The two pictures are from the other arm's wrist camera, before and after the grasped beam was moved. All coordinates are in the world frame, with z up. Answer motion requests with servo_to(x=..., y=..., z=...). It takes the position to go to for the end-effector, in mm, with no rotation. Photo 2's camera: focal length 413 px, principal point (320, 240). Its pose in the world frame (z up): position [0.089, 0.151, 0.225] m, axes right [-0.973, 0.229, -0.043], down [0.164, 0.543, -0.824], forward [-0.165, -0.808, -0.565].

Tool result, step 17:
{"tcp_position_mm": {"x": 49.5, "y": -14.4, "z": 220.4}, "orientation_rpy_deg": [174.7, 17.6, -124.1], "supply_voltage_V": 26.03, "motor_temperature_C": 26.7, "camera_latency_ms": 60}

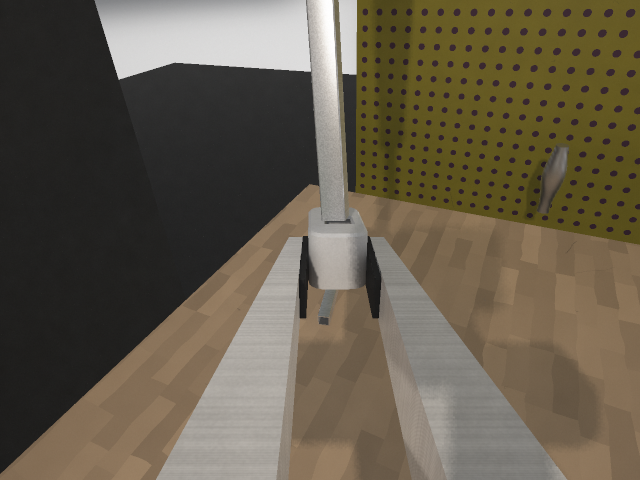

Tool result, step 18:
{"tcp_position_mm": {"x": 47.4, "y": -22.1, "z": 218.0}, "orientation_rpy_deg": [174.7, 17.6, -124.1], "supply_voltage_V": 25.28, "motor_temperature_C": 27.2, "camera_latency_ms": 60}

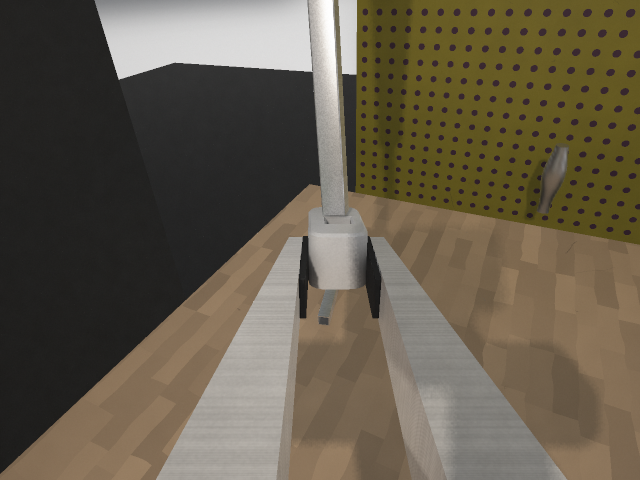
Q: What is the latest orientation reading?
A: [174.7, 17.6, -124.1]

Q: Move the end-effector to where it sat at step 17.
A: servo_to(x=49.5, y=-14.4, z=220.4)

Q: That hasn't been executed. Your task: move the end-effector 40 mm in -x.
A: servo_to(x=7.4, y=-22.1, z=218.0)
